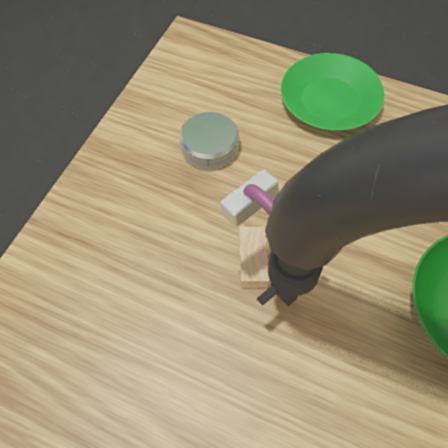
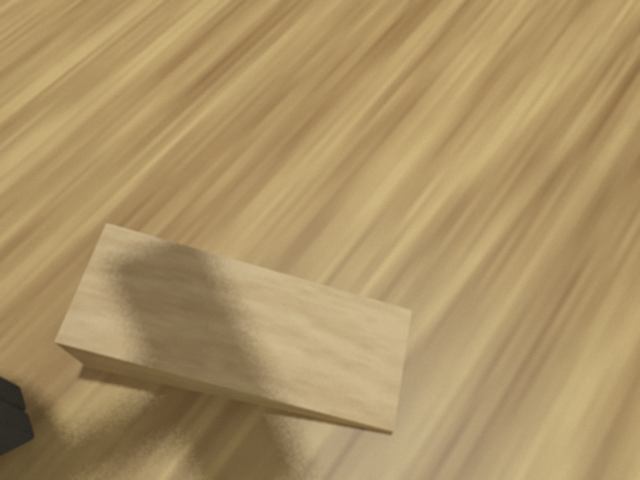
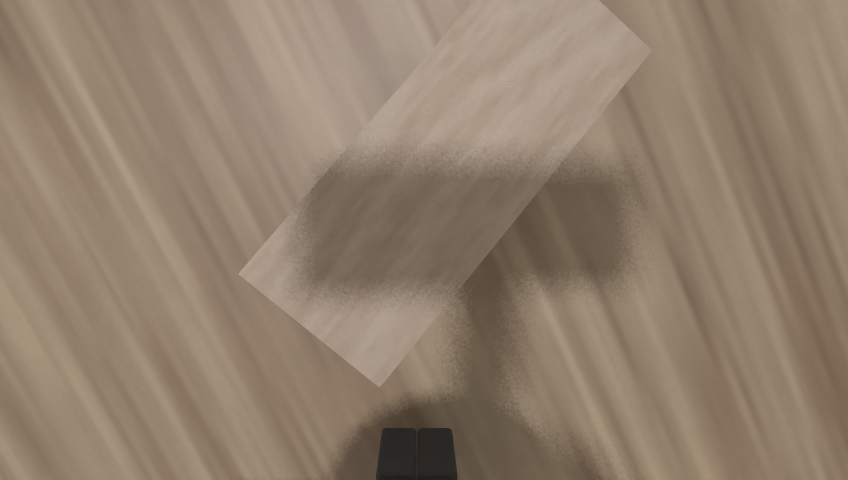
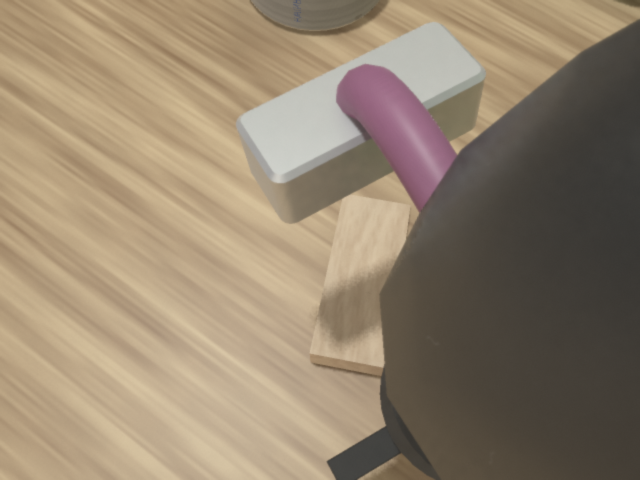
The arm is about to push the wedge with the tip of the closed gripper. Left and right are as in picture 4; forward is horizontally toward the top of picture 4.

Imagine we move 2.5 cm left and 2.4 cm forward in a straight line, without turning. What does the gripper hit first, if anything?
The wedge
